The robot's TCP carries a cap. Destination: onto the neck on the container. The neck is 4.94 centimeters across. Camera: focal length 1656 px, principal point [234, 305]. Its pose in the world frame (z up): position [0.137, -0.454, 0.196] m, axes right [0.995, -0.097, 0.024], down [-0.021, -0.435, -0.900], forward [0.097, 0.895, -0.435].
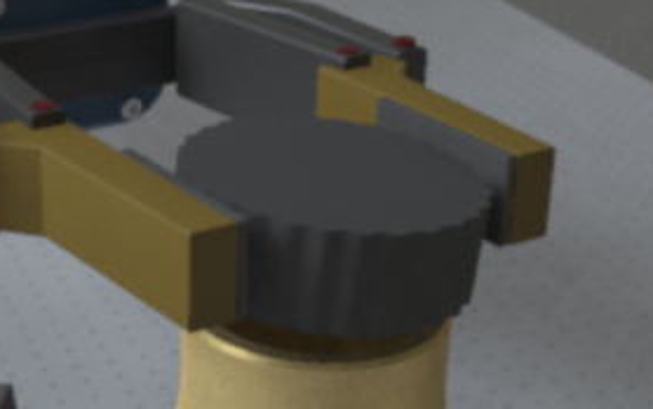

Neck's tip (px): [317, 303]
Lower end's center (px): [319, 266]
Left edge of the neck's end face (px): [188, 297]
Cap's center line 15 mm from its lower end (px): [331, 189]
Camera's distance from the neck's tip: 30.4 cm
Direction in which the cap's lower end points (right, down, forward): [-0.11, 0.89, 0.43]
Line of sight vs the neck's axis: 64 deg
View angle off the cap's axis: 66 deg
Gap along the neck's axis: 8 mm
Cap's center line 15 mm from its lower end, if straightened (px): [323, 189]
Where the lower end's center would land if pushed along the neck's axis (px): [318, 303]
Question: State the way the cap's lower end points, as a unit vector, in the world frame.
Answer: [-0.09, 0.01, -1.00]
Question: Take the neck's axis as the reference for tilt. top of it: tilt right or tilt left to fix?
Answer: left
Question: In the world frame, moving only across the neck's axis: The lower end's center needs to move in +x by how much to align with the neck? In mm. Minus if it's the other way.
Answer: 0
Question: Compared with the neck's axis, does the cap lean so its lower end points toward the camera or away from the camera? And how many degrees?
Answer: 0 deg
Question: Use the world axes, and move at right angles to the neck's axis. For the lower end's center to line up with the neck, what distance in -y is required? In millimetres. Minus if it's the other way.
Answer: 0
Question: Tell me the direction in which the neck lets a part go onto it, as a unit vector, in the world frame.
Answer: [0.00, 0.00, -1.00]
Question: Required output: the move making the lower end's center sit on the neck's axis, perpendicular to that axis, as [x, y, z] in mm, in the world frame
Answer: [-0.1, 0.2, 0.0]
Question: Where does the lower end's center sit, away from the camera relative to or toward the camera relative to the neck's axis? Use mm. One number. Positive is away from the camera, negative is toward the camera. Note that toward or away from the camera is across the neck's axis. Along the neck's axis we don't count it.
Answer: 0
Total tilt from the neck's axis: 5 deg
